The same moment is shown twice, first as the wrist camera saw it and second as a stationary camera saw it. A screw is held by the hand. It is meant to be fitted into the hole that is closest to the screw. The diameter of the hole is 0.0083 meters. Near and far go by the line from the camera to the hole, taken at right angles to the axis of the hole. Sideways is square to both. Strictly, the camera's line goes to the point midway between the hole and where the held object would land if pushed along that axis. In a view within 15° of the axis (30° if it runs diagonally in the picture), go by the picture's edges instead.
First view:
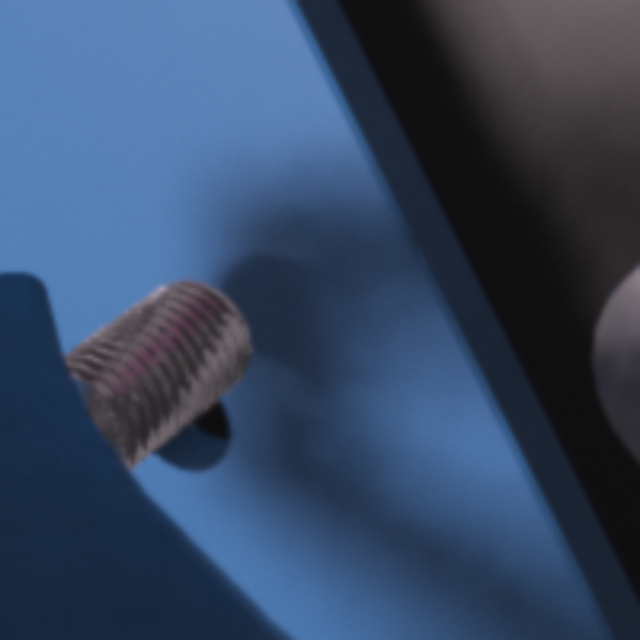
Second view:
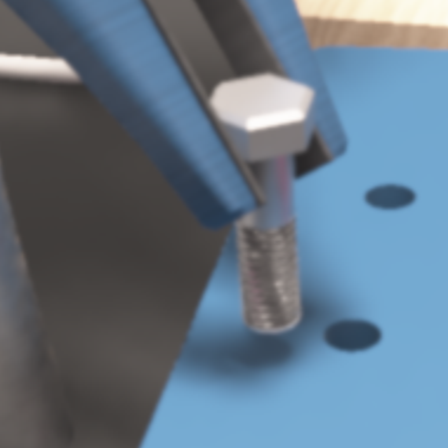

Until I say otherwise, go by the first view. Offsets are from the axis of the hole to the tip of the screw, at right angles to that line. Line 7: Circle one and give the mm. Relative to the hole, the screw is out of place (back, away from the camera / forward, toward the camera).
Forward, toward the camera, 11.5 mm

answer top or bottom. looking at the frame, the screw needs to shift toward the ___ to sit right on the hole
bottom

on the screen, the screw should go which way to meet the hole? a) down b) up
a
